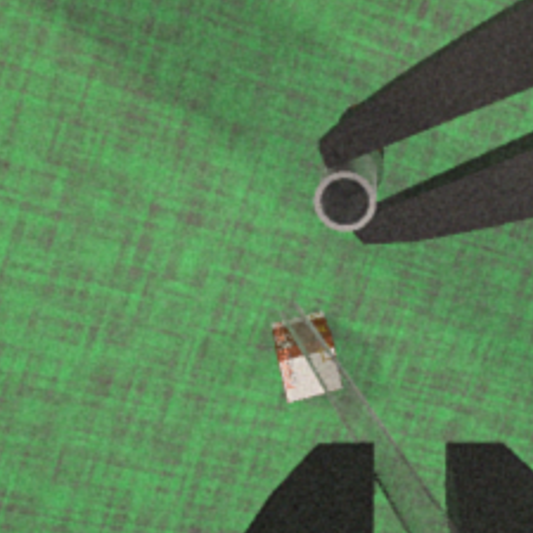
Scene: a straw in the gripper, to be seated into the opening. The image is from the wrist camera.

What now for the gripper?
Swing the straw's tail end 14.8° to the left and 12.2° further from the camera, pivoting on its tip. Shift the straw 5.4 mm to the right and 22.6 mm nearer to the camera. Then push it straight in.

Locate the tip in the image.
(291, 313)

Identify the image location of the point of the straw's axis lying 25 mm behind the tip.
(314, 348)

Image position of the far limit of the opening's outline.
(338, 224)

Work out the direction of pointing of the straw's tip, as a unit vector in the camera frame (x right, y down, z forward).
[-0.31, -0.11, 0.95]

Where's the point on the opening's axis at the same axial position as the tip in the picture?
(339, 228)

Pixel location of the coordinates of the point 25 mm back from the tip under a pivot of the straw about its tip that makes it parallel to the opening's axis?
(274, 367)

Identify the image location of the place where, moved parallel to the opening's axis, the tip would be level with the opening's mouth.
(302, 277)

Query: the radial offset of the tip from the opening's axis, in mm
23.2
